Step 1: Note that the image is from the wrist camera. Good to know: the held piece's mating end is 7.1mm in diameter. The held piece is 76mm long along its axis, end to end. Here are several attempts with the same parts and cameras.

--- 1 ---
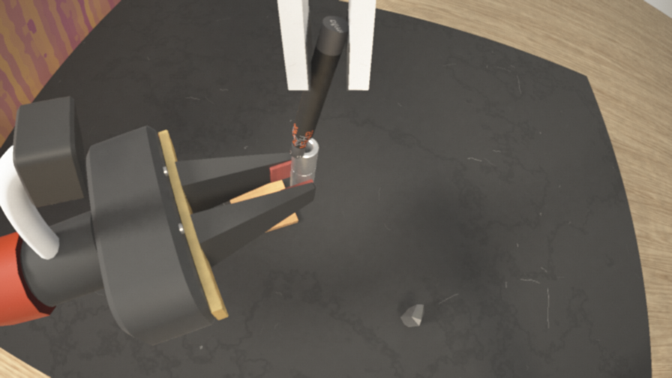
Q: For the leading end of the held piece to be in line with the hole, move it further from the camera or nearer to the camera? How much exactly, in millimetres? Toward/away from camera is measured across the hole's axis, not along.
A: 6.2 mm further
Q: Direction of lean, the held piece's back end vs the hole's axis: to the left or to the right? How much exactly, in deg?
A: 7° right

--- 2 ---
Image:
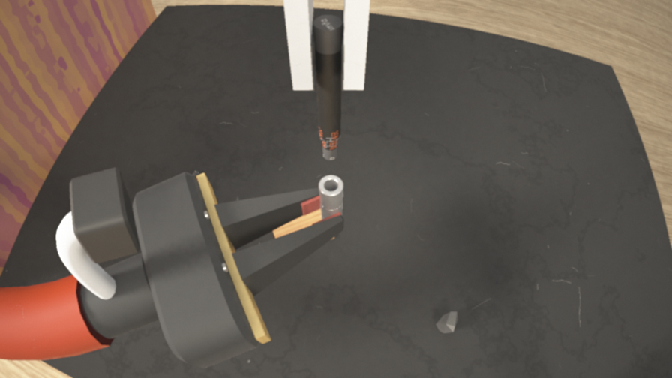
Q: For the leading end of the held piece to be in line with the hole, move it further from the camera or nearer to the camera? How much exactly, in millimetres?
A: 0.0 mm
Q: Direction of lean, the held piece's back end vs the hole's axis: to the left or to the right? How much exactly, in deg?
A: 0°

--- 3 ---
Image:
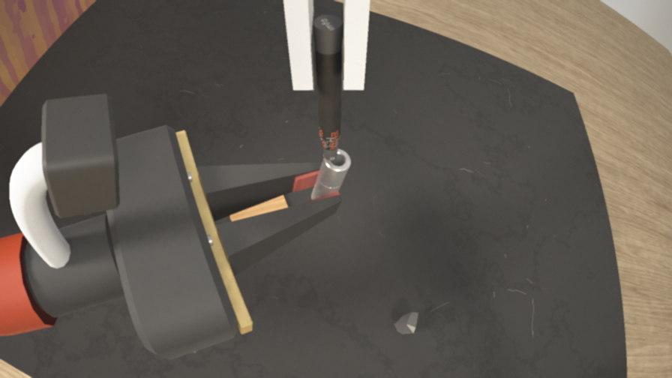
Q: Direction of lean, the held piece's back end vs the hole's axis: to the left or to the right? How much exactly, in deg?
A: 12° left

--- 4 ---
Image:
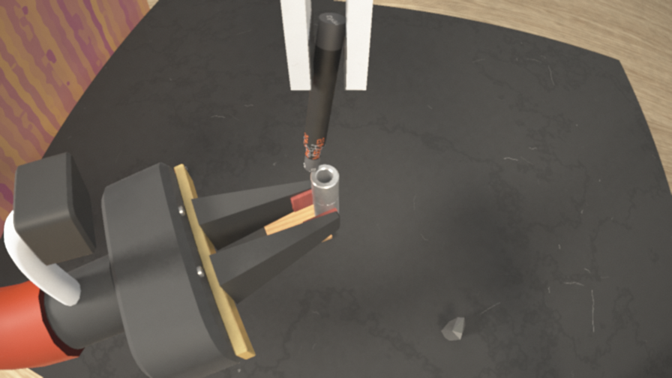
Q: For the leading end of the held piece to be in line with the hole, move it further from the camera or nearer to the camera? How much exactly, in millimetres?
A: 5.1 mm nearer
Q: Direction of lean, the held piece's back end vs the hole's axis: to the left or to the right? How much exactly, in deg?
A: 9° right

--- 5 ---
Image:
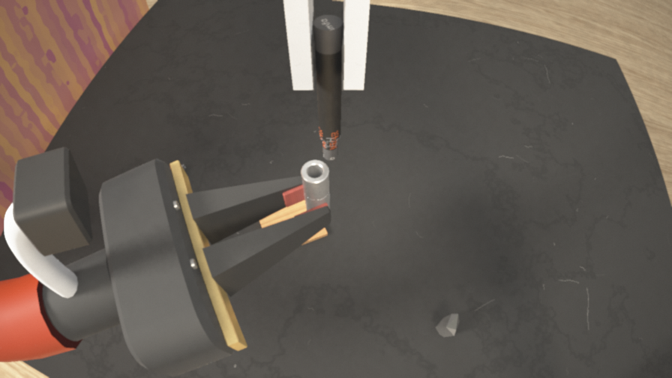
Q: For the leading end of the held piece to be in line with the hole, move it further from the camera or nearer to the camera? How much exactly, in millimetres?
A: 7.5 mm nearer
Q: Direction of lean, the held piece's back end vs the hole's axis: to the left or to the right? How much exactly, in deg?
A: 0°

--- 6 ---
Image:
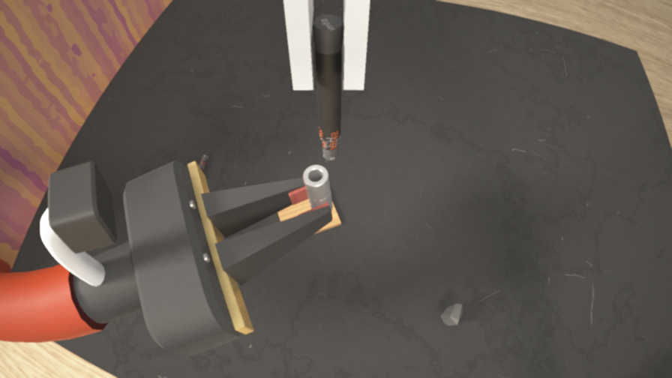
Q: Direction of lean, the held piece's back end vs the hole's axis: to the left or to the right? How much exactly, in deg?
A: 4° right

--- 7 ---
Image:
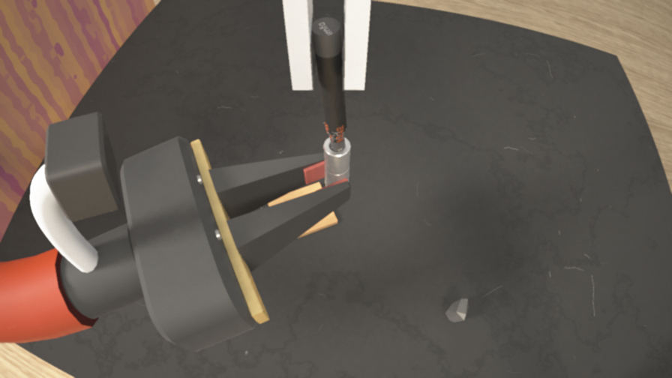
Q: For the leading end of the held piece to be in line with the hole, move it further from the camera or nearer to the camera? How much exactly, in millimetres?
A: 1.2 mm further
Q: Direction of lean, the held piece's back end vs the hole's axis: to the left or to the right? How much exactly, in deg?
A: 3° left

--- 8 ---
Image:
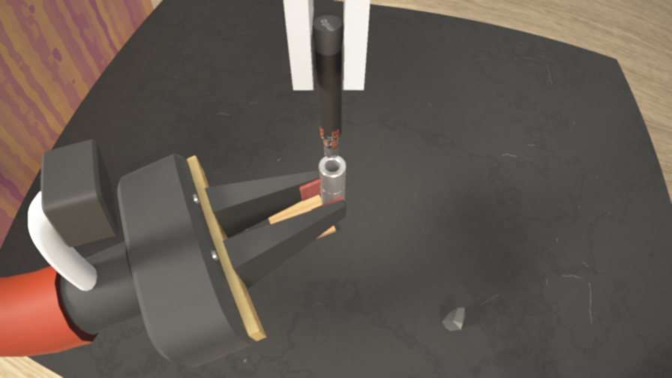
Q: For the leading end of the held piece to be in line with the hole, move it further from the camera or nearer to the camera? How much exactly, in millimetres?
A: 2.8 mm nearer
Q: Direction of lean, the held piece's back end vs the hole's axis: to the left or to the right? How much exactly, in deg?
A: 1° left
